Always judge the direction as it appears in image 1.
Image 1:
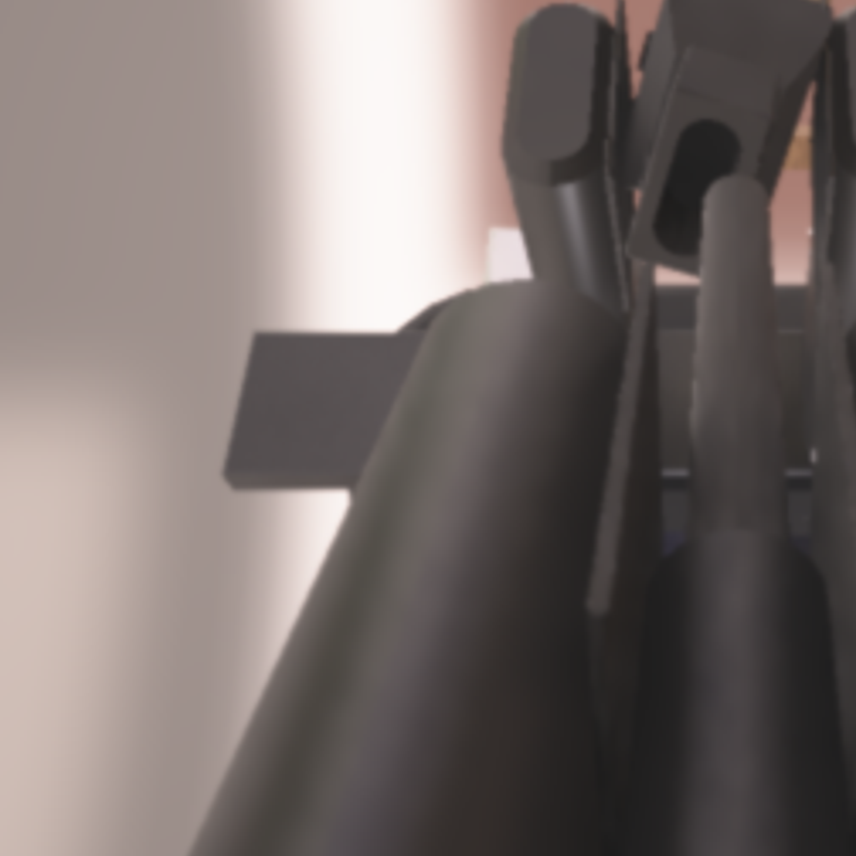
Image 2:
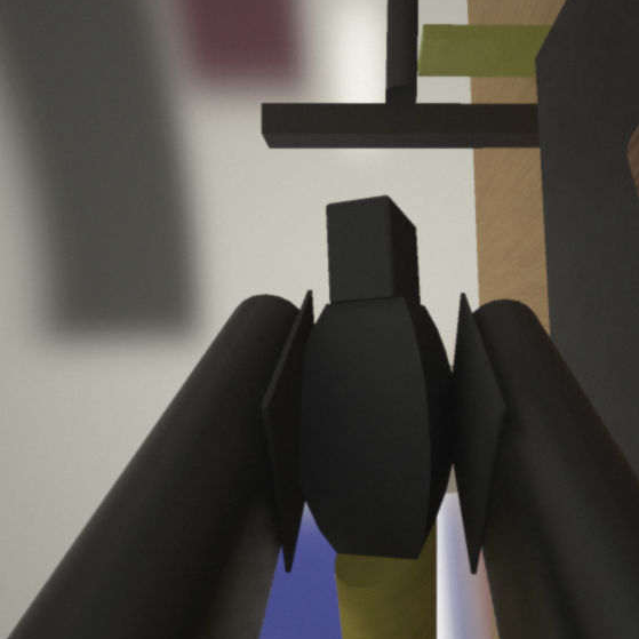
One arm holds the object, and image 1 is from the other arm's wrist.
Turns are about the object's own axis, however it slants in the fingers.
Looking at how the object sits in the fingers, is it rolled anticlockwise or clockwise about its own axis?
Clockwise
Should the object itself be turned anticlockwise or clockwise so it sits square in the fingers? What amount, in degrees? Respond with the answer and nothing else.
17° anticlockwise
